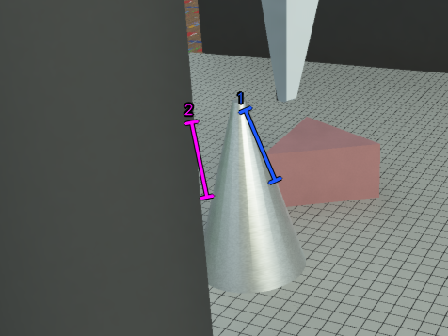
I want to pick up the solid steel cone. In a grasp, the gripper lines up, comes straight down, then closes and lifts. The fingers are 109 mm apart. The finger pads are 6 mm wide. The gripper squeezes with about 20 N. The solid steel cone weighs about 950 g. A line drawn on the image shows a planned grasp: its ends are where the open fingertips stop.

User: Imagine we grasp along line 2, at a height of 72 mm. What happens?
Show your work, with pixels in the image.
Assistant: Open fingertips: (191, 122) and (206, 197)
Way in: clear.
Between the pads: nothing. They close 10 mm to the side of it.
Answer: The fingers miss it, and close on air.
